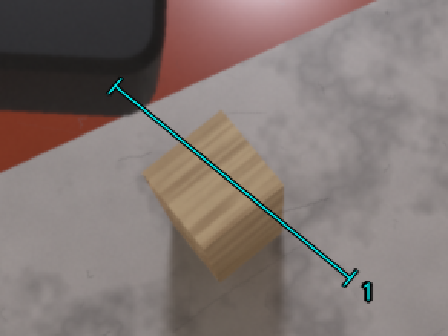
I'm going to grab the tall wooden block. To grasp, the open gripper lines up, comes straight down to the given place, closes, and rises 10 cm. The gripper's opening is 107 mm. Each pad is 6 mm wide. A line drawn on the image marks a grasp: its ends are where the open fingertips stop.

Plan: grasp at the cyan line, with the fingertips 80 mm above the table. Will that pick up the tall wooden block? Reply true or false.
true
